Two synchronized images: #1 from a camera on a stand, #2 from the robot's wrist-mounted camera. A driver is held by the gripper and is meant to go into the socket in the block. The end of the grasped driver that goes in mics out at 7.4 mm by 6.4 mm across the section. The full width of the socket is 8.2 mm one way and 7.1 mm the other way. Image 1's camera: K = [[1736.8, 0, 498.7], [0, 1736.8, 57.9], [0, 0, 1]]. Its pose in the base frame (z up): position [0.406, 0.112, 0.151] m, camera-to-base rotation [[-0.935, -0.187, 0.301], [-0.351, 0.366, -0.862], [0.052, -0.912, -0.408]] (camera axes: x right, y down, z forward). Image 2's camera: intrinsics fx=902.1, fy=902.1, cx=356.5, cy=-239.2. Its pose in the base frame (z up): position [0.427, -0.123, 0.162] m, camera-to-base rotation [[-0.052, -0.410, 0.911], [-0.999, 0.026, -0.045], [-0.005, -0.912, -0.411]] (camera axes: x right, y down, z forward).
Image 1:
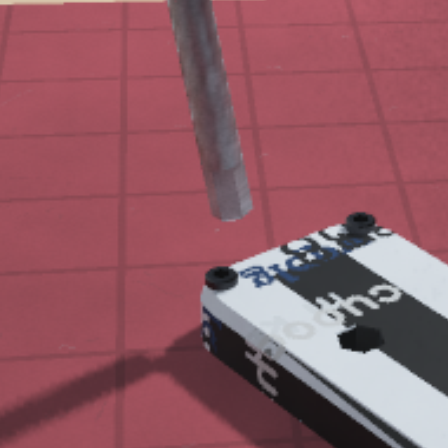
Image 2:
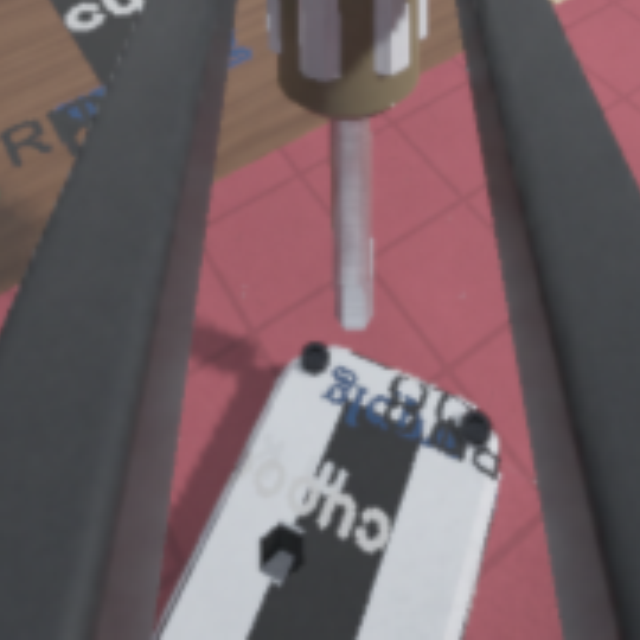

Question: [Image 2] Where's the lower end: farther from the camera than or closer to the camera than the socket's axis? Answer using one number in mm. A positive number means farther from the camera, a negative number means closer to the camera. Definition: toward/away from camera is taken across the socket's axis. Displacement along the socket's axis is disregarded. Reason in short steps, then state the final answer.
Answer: Image 2: lower end at [353, 316], socket at [280, 550]
Image 1: lower end at [232, 213], socket at [360, 338]
Let g be the gap along the axis, d the offset away from image 2's camera, and s the offset to the right in image 2
s ≈ 14.1 mm
In image 2 it looks 30.7 mm out along the axis: 0.42 g + 0.9 d - 0.08 s = 30.7
In image 1 it looks 21.6 mm out along the axis: 0.84 g + 0.21 d + 0.51 s = 21.6
Solving: g = 9.4 mm, d = 31.0 mm
So: 31.0
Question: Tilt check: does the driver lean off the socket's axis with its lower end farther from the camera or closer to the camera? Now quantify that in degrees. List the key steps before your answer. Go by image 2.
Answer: Lower end at [353, 316]
50 mm back along its center line: [348, 77]
If it were straight, that would be at [351, 115]
The difference has a component of 43.0 px farther from the camera
At about 4.44 px/mm, that's 43.0 / 4.44 = 9.7 mm
Its back end leans asin(9.7 / 50) = 11° that way, so its lower end points closer to the camera
So: 11° closer
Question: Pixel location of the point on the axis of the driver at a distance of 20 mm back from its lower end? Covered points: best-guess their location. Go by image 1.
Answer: [211, 110]
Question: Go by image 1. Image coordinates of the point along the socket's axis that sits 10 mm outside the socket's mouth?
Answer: [361, 287]
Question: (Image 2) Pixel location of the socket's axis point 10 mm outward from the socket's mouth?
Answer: [277, 515]
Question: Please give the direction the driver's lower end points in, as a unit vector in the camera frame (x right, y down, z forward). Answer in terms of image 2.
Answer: [0.02, 0.97, 0.23]
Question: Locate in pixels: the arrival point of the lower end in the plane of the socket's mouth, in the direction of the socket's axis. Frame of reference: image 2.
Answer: [354, 349]
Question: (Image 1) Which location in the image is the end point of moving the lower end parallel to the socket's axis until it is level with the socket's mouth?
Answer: [233, 260]
